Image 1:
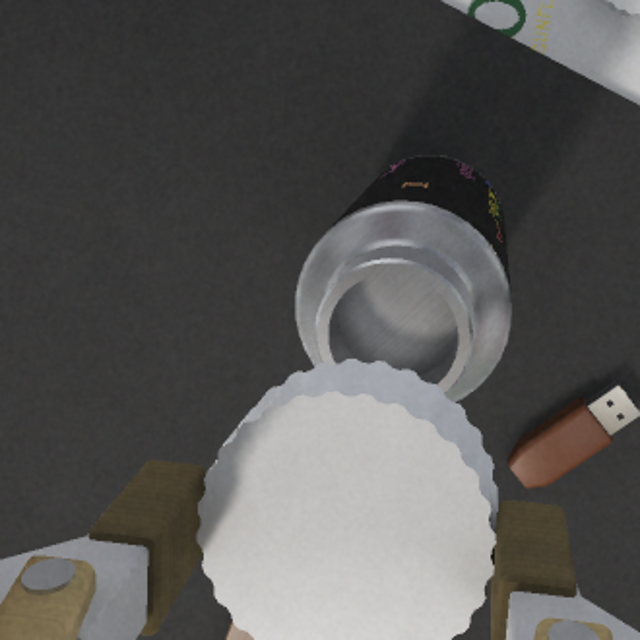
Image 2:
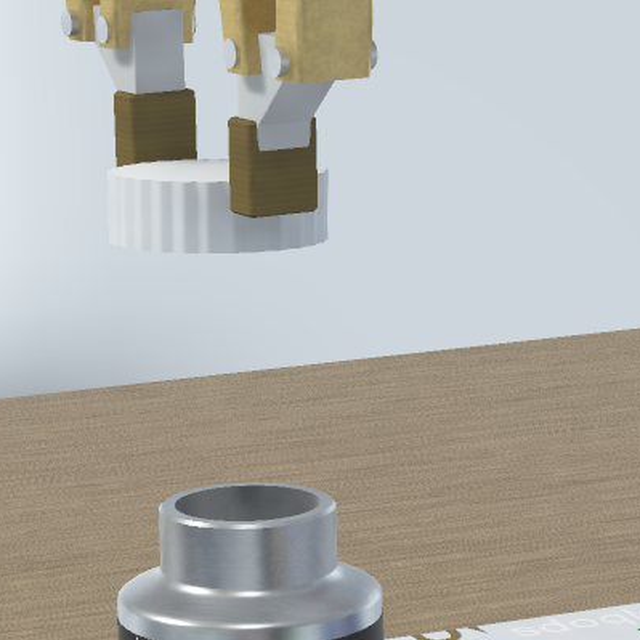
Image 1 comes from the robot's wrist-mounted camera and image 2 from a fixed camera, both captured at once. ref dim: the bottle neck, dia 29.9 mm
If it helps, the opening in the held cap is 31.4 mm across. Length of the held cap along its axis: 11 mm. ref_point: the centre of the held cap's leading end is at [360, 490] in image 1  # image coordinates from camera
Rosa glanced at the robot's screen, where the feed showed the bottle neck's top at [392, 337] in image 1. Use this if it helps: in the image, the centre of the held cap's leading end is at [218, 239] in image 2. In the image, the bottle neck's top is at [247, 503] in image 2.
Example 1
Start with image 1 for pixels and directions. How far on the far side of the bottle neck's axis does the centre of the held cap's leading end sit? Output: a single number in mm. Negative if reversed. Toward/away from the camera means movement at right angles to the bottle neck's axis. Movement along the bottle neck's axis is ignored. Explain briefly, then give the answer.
Image 1: leading end at [360, 490], bottle neck at [392, 337]
Image 2: leading end at [218, 239], bottle neck at [247, 503]
Let g be the gap along the axis, d the offset away from image 1's camera, and s the offset to the right in image 1
s ≈ 2.5 mm
In image 1 it looks 20.0 mm out along the axis: 0.36 g + 0.93 d - 0.02 s = 20.0
In image 2 it looks 43.0 mm out along the axis: 0.97 g - 0.05 d - 0.24 s = 43.0
Solving: g = 45.2 mm, d = 4.1 mm
Answer: 4.1
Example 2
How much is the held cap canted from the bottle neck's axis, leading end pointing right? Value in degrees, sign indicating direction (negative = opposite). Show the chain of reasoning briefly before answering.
Leading end at [360, 490]
10 mm back along its center line: [345, 532]
If it were straight, that would be at [347, 535]
The difference has a component of 2.8 px left
At about 8.43 px/mm, that's 2.8 / 8.43 = 0.3 mm
Its back end leans asin(0.3 / 10) = 2° that way, so its leading end points right
Answer: 2
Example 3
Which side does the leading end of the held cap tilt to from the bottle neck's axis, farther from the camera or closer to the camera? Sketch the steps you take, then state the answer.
If it were straight, the held cap would be seen about 31° from end-on
It's seen about 30° from end-on
Its back end leans 31 - 30 = 1° closer to the camera, so its leading end points farther from the camera
Answer: Farther
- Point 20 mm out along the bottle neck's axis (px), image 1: [378, 379]
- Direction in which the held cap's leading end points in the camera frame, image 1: [0.10, -0.11, 0.99]
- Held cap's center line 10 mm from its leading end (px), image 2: [217, 177]
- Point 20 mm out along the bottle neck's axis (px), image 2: [244, 386]
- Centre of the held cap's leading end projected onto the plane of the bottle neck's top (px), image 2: [226, 508]
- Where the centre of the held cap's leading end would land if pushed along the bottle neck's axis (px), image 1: [399, 361]
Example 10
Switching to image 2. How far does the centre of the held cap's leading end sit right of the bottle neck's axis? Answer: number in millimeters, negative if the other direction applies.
-3.5
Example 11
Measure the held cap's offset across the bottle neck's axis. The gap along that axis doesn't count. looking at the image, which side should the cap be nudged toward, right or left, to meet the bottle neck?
right
